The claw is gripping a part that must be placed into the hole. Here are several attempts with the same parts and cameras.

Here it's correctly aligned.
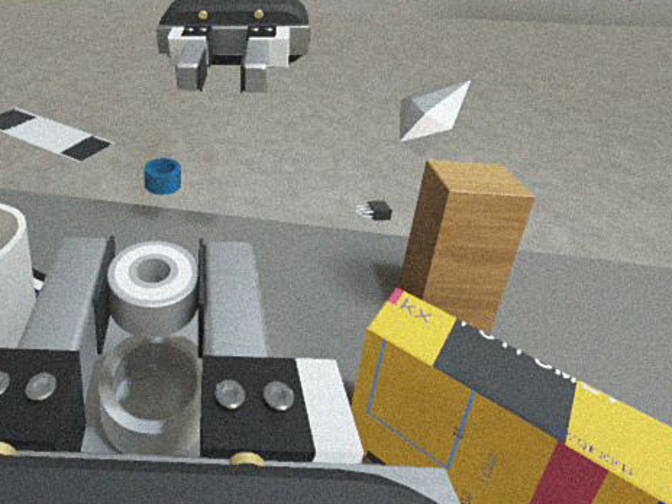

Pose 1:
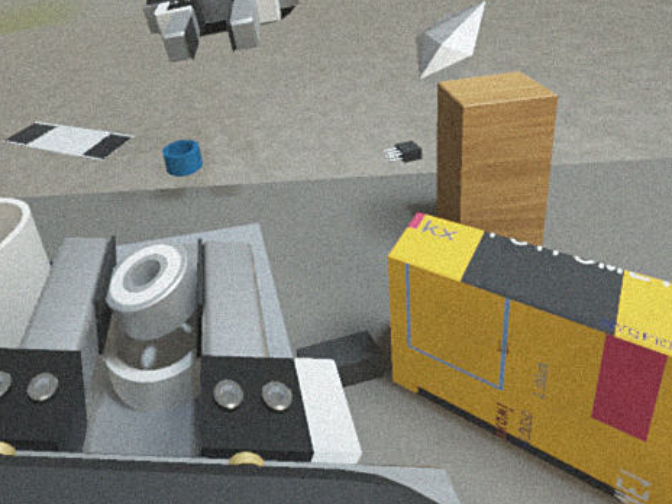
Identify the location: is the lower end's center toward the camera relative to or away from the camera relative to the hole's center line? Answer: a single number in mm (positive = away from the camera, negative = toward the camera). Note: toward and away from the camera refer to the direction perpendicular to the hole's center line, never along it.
-2.8

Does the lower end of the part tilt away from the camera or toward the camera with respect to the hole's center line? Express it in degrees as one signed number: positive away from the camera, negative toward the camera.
-3

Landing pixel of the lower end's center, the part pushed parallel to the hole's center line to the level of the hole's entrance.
[169, 332]

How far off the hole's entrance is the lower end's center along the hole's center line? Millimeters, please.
10.8 mm

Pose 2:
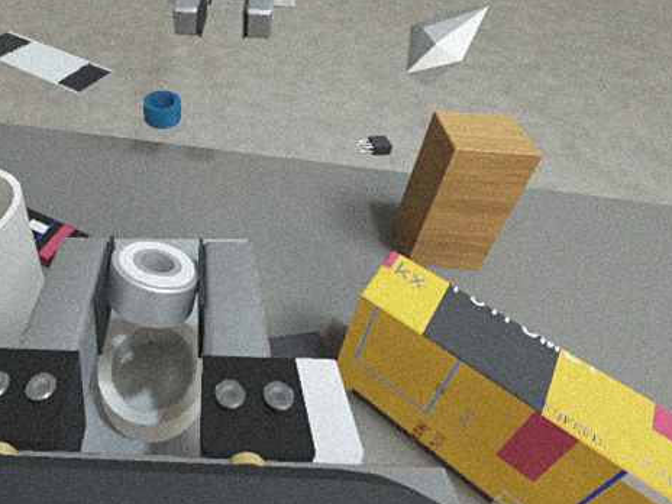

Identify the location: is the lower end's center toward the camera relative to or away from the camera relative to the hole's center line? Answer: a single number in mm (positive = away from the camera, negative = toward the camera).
1.8

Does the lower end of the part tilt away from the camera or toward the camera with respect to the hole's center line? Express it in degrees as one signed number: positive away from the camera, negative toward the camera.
-20

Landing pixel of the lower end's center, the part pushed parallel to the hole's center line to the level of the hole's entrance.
[153, 356]

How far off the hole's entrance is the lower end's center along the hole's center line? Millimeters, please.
28.1 mm

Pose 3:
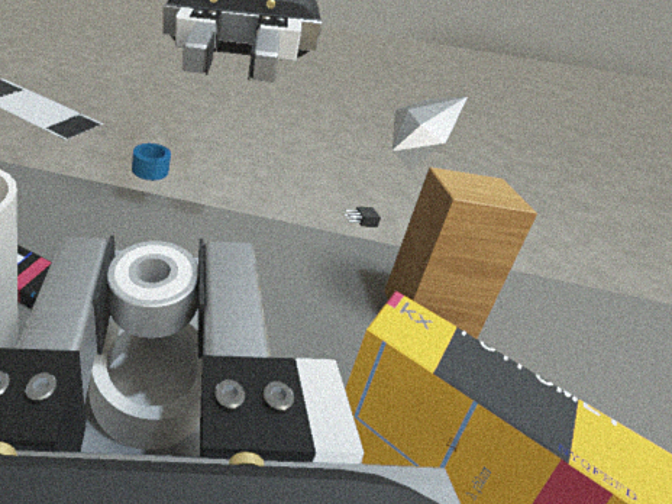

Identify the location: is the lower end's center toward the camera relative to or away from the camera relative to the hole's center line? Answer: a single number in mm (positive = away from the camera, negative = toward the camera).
5.2

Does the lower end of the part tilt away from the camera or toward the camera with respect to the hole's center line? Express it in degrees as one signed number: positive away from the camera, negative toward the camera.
0

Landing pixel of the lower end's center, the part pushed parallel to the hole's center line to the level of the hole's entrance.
[148, 339]

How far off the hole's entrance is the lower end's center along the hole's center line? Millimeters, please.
13.0 mm

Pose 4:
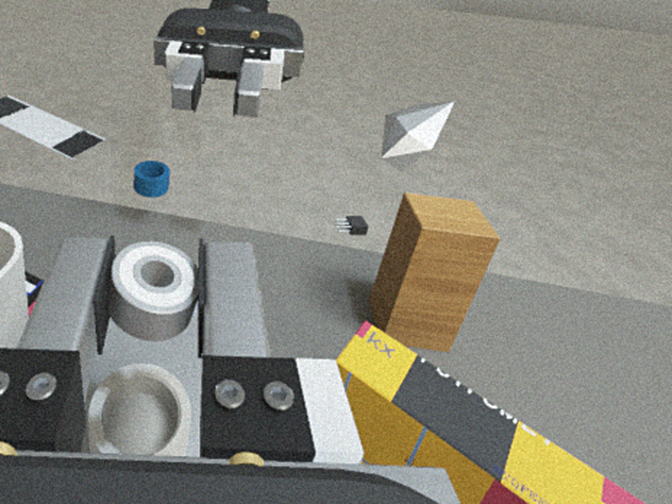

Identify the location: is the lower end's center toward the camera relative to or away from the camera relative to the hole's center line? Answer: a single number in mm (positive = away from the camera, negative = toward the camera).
-2.3

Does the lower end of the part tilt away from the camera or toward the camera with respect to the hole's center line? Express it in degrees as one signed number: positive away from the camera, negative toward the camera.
0

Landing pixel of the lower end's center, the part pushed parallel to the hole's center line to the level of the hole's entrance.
[142, 419]

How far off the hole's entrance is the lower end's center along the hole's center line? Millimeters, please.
46.6 mm

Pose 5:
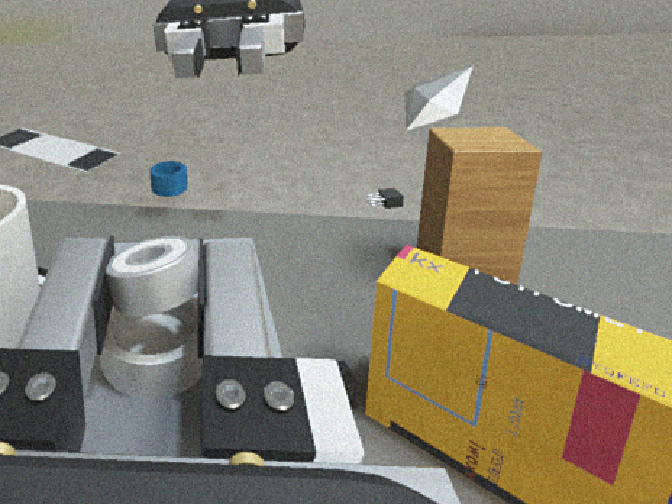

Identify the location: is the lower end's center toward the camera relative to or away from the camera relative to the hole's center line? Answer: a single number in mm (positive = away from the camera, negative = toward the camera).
-4.9

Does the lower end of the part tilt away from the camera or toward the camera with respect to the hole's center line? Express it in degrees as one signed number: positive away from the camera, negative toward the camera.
-15

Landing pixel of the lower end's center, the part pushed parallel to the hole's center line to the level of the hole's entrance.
[161, 330]

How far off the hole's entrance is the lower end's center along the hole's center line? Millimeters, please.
11.7 mm

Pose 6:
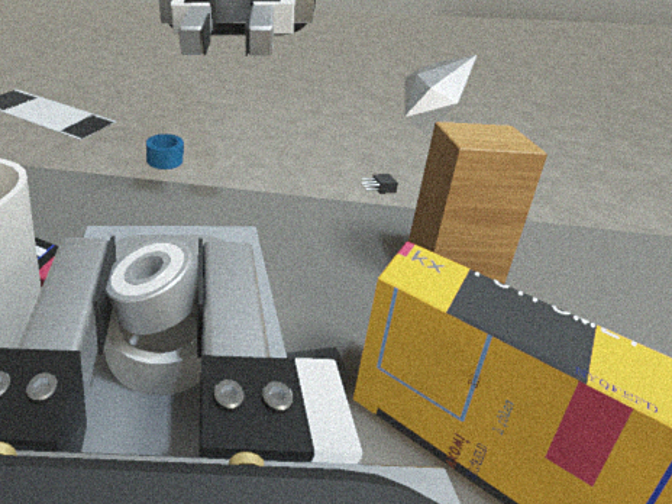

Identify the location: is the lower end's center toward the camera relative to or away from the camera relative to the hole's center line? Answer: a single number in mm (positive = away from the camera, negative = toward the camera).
-2.9

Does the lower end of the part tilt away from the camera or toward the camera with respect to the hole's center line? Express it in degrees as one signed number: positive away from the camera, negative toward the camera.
-6

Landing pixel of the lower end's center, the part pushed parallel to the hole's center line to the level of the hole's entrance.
[160, 321]

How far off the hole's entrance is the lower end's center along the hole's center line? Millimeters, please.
7.4 mm

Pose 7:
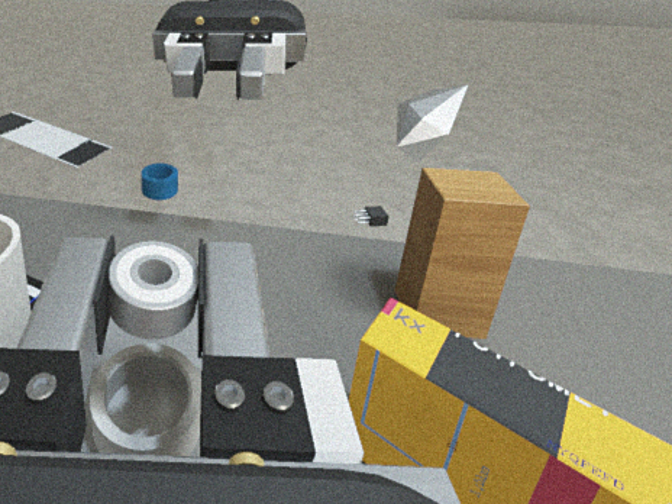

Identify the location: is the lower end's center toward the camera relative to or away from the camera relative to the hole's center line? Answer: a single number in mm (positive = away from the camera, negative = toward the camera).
1.4

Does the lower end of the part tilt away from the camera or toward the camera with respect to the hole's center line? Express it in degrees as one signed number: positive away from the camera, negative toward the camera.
2

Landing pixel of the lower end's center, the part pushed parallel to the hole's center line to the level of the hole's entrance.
[153, 385]

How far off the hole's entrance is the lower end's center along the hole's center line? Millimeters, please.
29.2 mm
